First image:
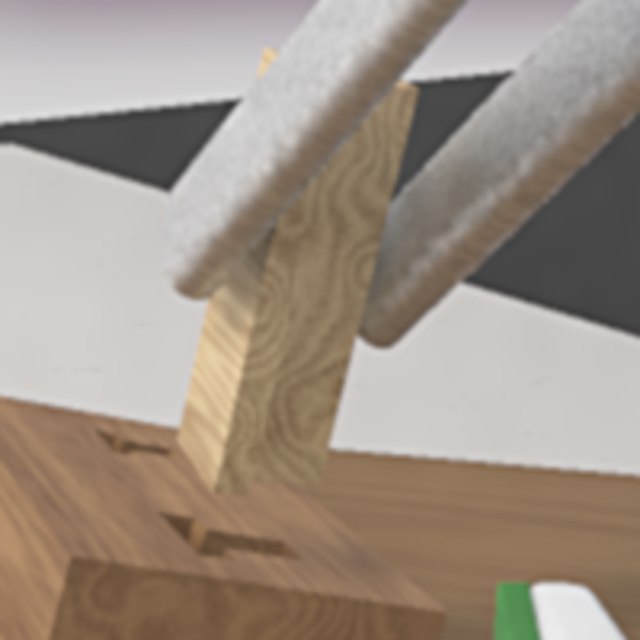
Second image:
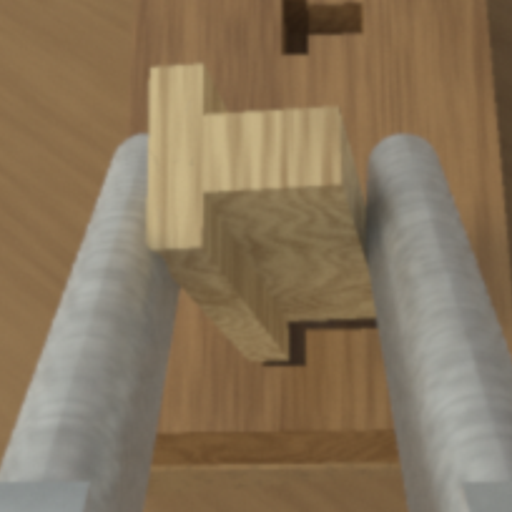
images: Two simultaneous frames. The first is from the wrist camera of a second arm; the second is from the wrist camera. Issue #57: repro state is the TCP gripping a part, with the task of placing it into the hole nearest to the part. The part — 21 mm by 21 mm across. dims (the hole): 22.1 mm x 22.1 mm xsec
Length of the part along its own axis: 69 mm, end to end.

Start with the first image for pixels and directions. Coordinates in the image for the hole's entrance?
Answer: (236, 542)
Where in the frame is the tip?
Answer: (253, 470)
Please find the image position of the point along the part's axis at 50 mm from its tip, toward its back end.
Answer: (320, 185)
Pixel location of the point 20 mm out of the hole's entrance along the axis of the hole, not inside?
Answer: (267, 430)
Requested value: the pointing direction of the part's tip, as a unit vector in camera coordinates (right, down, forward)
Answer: [-0.22, 0.93, 0.29]
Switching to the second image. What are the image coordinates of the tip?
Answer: (315, 292)
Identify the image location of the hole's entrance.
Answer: (328, 301)
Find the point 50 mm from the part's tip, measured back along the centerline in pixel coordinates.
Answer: (268, 200)
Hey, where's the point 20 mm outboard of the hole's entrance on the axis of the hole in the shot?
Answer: (327, 257)
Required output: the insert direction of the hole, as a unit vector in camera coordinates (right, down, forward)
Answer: [0.05, 0.46, 0.89]
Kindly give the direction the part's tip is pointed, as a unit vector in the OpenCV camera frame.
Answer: [0.14, 0.34, 0.93]
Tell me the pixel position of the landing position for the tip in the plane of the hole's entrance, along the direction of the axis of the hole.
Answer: (316, 320)
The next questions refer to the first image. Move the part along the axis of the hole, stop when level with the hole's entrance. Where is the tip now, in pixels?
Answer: (232, 546)
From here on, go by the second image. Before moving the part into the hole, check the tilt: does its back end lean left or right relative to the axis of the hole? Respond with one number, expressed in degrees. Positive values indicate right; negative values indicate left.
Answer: -6
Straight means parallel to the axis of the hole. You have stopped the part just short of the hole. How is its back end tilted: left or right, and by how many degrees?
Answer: Left, 6°
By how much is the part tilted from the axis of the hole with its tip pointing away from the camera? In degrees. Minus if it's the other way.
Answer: +7
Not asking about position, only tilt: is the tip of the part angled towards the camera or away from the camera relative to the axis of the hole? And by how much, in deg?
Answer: Away, 7 deg
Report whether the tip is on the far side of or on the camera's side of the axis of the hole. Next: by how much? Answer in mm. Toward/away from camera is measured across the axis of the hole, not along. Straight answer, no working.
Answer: Camera's side, 3.3 mm
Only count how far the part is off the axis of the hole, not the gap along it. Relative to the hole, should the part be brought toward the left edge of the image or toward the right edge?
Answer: It should be brought toward the right edge.
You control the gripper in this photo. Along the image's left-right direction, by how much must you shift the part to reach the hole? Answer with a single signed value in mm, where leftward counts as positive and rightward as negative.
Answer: -2.1 mm
